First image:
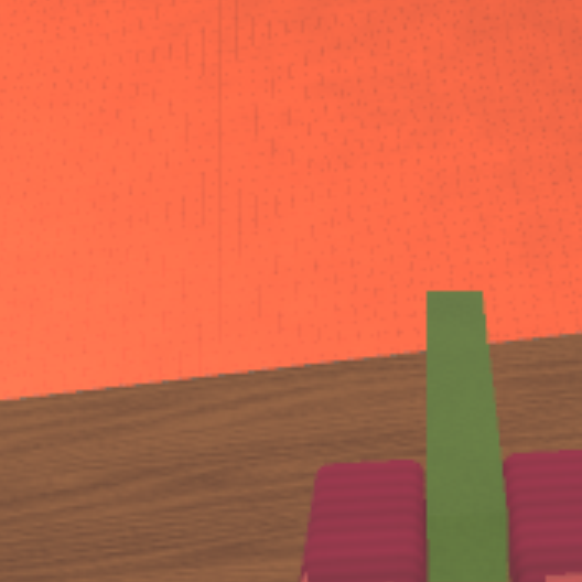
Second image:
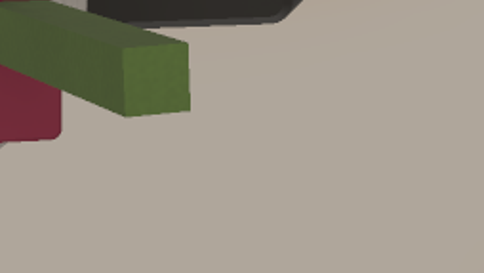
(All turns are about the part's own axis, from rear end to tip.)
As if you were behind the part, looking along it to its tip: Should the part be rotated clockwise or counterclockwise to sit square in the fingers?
Counterclockwise
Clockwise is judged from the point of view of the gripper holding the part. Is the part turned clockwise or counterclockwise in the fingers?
Clockwise
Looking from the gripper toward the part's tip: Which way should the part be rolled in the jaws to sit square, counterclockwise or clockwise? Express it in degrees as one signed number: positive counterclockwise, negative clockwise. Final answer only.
+3
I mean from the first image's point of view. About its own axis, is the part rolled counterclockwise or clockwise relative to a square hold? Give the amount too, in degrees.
Clockwise, 3°
